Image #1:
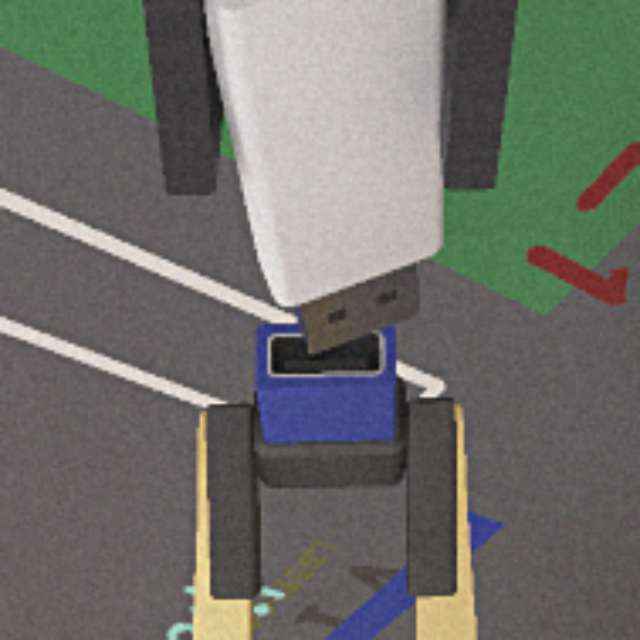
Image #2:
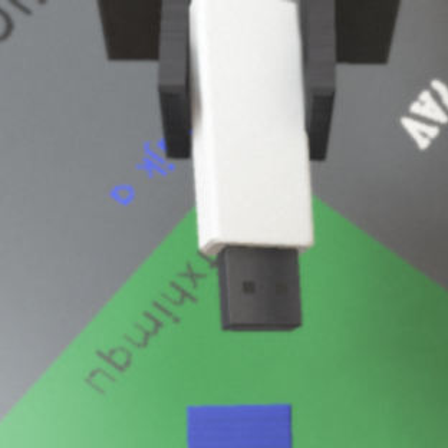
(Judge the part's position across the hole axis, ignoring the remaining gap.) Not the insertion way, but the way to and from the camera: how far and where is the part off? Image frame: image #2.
3.3 mm too close to the camera
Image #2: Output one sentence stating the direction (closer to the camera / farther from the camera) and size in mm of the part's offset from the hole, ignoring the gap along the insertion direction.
The part is 3.3 mm closer to the camera.
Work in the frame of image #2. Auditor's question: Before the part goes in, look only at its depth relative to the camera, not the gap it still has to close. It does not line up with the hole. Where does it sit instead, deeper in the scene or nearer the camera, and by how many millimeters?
Nearer the camera, 3.3 mm
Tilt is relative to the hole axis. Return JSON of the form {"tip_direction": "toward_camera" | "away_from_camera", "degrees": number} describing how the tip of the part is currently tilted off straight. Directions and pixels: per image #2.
{"tip_direction": "away_from_camera", "degrees": 2}
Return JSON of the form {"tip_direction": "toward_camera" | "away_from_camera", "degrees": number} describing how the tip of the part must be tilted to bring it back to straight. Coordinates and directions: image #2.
{"tip_direction": "toward_camera", "degrees": 2}
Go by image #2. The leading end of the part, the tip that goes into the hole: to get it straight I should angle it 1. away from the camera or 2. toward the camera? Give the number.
2
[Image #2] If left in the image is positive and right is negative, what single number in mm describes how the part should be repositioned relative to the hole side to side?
+3.8 mm
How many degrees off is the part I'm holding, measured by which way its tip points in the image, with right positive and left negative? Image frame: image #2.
2°
